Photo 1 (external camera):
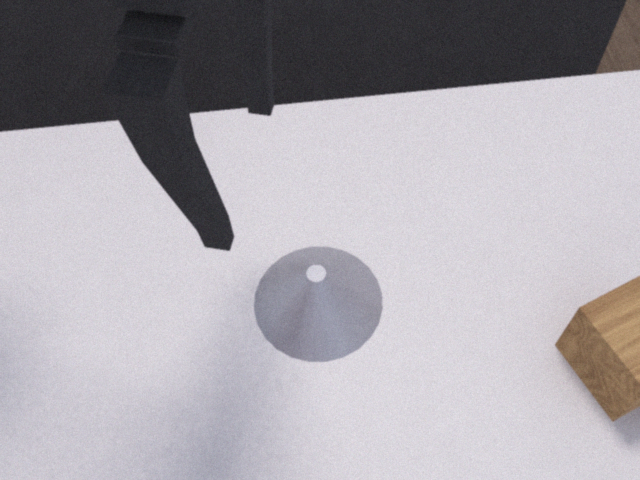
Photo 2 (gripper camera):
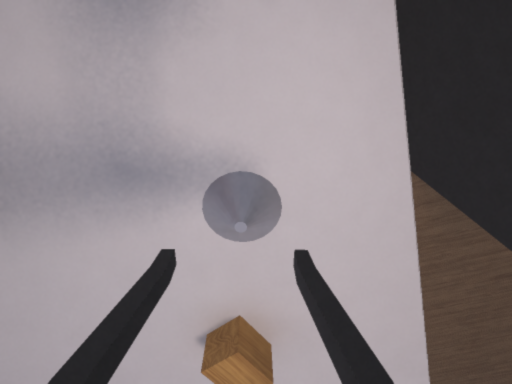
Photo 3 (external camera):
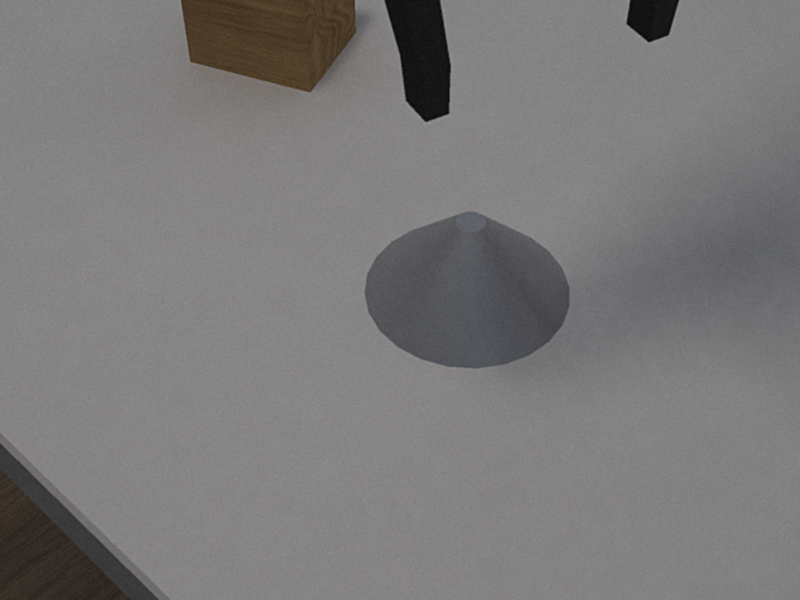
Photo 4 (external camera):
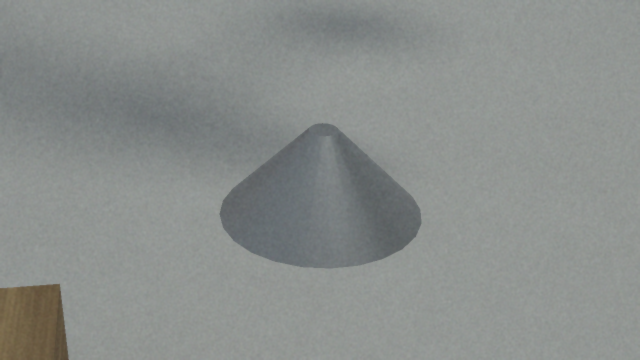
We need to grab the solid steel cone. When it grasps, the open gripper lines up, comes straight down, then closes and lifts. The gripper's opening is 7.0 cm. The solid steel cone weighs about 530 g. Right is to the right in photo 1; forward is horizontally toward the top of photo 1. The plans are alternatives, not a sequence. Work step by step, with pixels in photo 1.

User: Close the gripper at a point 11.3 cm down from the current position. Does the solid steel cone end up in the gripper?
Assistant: Open fingertips: (251, 337) and (278, 236)
Their height above the table: 1.1 cm
Way in: clear.
The fingers overlap it by 0.3 cm from their tips.
They meet a corner or a slope.
That's too steep for friction to hold.
Answer: No

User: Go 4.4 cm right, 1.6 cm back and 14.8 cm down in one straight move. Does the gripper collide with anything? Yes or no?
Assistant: Path of the gripper's tip: (241, 171) to (338, 331)
Height above the table: 12.4 cm to -2.4 cm
After 11.9 cm, a finger hits the solid steel cone at (324, 251).
Answer: Yes

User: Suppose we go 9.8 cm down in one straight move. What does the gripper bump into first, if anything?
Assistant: Path of the gripper's tip: (241, 171) to (262, 272)
Height above the table: 12.4 cm to 2.6 cm
Nothing is in the way.
Answer: Nothing
